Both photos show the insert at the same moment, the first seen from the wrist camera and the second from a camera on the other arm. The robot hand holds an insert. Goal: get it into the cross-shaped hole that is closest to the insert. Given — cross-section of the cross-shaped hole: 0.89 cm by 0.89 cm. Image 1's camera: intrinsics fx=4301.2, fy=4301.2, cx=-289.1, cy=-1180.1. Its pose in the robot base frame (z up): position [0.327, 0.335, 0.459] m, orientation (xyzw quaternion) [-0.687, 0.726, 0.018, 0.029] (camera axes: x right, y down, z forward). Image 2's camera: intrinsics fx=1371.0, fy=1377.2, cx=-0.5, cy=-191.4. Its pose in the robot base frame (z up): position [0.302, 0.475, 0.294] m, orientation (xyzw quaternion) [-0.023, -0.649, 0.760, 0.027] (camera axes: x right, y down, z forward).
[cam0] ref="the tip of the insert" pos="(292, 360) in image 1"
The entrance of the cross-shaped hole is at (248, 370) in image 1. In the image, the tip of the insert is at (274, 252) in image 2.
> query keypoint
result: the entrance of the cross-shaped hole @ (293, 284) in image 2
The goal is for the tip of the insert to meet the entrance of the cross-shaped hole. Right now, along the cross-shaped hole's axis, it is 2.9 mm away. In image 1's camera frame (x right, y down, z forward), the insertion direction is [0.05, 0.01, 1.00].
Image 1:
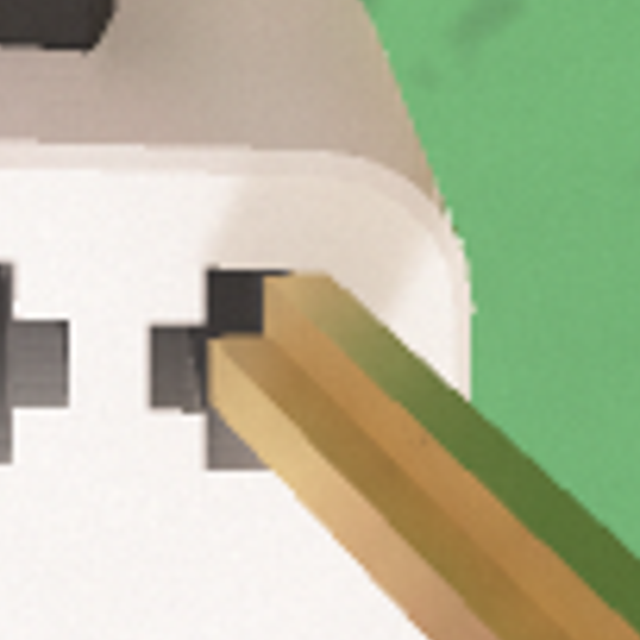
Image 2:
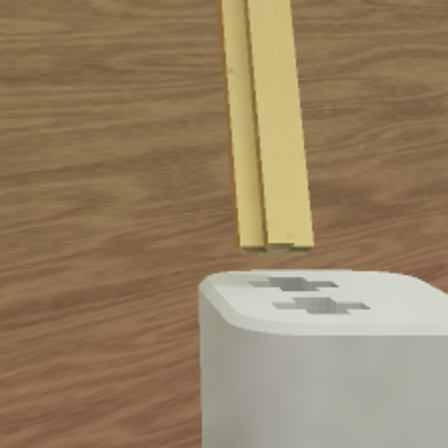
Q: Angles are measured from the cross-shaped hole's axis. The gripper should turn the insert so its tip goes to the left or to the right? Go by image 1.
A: So the tip goes to the right.
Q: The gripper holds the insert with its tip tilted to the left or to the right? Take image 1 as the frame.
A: The tip is tilted to the left.
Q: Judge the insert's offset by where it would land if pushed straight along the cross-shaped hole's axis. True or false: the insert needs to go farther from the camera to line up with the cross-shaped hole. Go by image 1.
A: True
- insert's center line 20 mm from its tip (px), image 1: (465, 532)
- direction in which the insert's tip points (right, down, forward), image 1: [-0.20, 0.02, 0.98]
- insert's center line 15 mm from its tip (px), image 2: (262, 110)
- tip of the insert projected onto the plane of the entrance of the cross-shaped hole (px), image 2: (275, 281)
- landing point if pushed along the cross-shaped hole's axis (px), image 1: (286, 337)
